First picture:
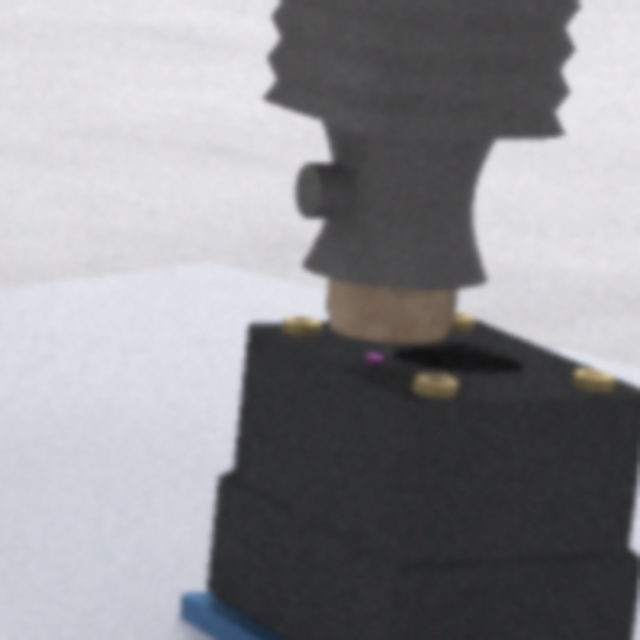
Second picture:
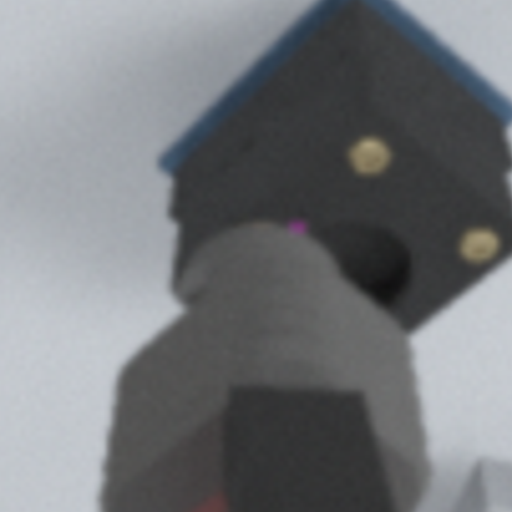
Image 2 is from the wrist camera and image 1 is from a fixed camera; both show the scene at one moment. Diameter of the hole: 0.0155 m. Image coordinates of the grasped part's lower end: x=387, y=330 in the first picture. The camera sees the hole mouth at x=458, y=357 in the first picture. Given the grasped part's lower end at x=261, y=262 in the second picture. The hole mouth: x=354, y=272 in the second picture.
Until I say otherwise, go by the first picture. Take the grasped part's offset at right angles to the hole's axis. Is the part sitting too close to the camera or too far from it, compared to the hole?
Too close
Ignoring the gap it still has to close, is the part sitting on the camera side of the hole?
Yes
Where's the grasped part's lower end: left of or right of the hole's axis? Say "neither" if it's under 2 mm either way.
Left
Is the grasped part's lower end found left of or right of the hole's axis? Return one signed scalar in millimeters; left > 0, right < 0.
+8.3
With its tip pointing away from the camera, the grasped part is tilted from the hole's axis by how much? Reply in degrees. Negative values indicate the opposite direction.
-1
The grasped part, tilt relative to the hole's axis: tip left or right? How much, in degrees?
0°
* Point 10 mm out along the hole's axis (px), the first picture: x=469, y=271
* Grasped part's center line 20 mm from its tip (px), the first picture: x=407, y=153
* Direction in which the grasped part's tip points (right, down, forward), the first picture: [-0.05, 0.94, 0.33]
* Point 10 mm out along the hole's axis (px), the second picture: x=358, y=317
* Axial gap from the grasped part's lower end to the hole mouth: 4.6 mm
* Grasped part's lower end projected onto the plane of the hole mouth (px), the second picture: x=262, y=242
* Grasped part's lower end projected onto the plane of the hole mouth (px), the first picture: x=383, y=370
